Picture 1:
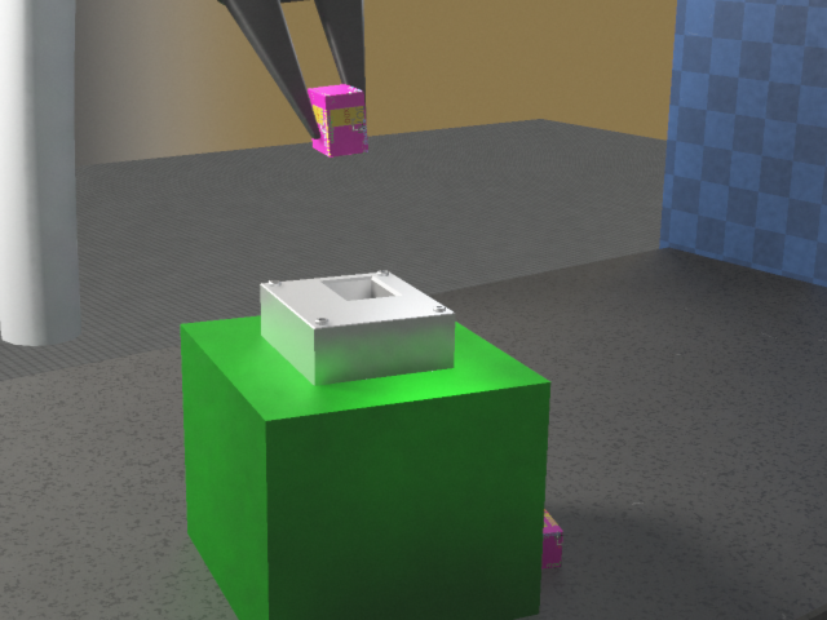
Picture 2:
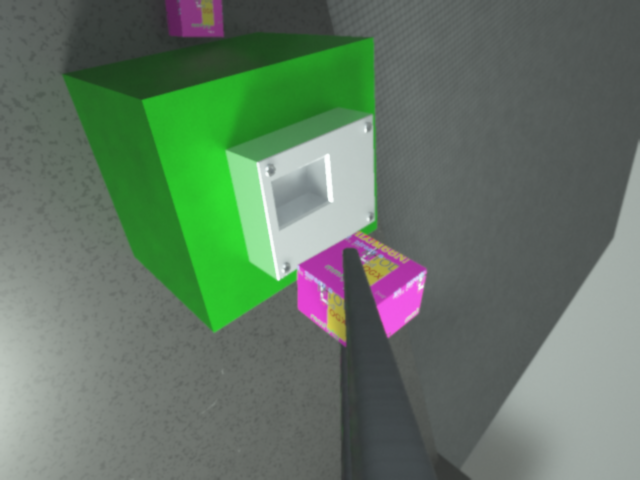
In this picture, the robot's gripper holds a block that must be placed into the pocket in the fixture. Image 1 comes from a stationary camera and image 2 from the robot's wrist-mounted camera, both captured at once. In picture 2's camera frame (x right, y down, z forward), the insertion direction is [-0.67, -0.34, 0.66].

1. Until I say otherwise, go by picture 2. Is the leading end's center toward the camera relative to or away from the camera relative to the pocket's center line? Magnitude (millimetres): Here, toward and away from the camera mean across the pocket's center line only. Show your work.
Picture 2: leading end at (328, 268), pocket at (304, 192)
Picture 1: leading end at (340, 150), pocket at (360, 288)
Let g be the gap along the axis, d the offset away from picture 2's camera, and s the offset downward in picture 2
s ≈ 24.1 mm
In picture 2 it looks 18.2 mm out along the axis: 0.71 g + 0.7 d - 0.06 s = 18.2
In picture 1 it looks 67.3 mm out along the axis: 0.96 g - 0.25 d + 0.1 s = 67.3
Solving: g = 59.3 mm, d = -32.0 mm
Final answer: Toward, 32.0 mm

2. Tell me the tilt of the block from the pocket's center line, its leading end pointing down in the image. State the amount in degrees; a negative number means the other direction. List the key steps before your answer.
Leading end at (328, 268)
20 mm back along its center line: (371, 297)
If it were straight, that would be at (371, 293)
The difference has a component of 4.2 px down in the image
At about 3.1 px/mm, that's 4.2 / 3.1 = 1.4 mm
Its rear end leans asin(1.4 / 20) = 4° that way, so its leading end points up in the image
Final answer: -4

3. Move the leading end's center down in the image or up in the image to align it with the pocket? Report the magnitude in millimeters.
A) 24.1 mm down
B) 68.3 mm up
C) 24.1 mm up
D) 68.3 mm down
C
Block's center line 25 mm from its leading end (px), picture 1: (336, 99)
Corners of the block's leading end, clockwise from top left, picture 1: (313, 148), (350, 143), (368, 152), (330, 157)
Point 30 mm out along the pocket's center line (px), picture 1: (360, 226)
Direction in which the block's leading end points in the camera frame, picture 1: [0.07, 0.95, 0.31]
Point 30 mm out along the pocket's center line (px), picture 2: (347, 210)
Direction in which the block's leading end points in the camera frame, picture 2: [-0.67, -0.42, 0.61]
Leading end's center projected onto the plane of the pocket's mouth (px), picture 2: (235, 216)
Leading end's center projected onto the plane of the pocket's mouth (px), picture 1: (340, 267)

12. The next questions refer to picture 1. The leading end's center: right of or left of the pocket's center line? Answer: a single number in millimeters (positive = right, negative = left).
-9.8

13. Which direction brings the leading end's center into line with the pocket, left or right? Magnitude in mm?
Right, 9.8 mm
